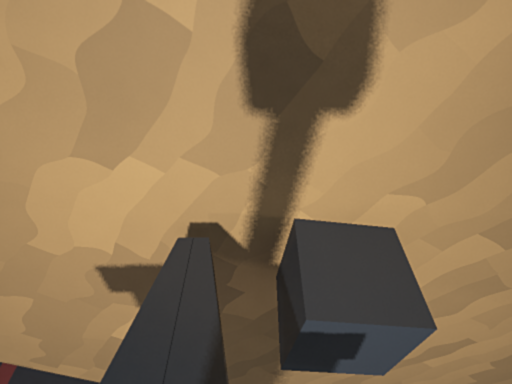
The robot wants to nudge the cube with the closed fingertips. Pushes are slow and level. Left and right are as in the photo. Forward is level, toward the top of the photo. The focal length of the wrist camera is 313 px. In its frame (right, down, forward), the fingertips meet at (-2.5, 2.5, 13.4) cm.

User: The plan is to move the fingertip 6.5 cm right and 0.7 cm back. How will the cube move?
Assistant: It slides, and turns clockwise by about 35° (seen from above).
